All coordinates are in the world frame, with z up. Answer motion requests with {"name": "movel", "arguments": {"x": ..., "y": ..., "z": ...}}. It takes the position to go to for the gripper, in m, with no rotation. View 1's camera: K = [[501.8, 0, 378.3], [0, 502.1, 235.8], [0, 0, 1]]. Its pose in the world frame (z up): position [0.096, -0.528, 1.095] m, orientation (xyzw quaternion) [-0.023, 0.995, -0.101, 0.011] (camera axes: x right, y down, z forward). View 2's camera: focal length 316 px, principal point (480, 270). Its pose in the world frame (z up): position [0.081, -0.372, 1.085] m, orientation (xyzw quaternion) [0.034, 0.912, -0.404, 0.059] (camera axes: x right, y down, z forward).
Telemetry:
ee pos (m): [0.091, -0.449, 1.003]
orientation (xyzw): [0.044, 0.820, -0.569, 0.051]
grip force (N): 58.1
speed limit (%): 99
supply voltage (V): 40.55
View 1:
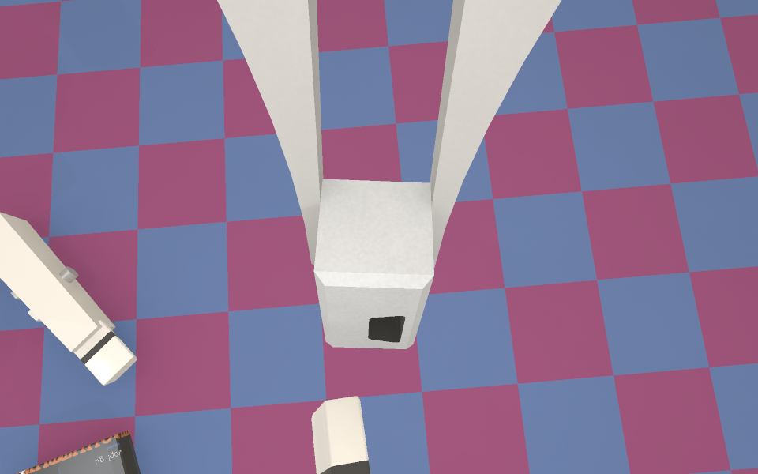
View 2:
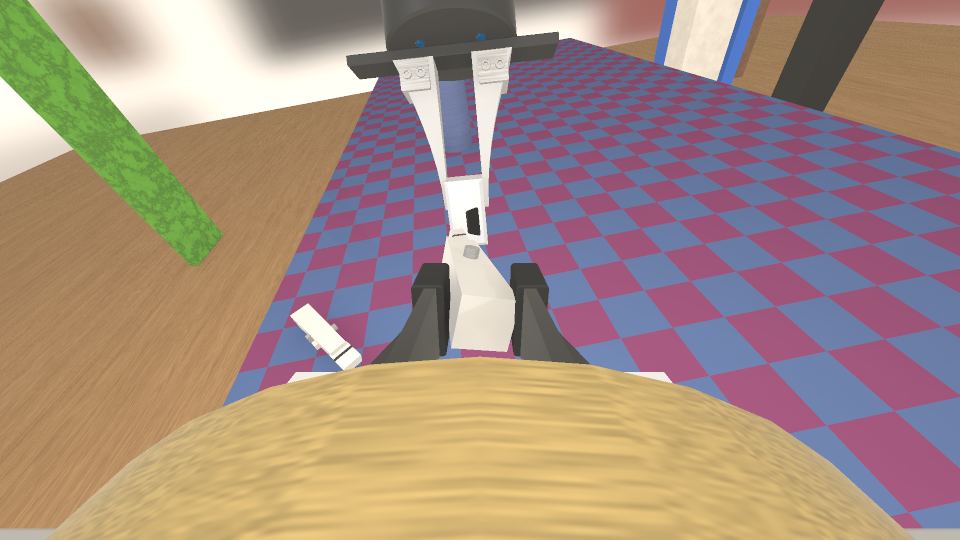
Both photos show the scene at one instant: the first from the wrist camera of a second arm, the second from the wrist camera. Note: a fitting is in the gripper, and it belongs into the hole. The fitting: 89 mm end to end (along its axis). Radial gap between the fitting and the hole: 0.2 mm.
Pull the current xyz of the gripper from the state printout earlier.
[0.091, -0.449, 1.003]
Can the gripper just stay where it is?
{"name": "movel", "arguments": {"x": 0.091, "y": -0.449, "z": 1.003}}
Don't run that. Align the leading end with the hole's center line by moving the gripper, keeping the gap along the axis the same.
{"name": "movel", "arguments": {"x": 0.080, "y": -0.451, "z": 1.008}}
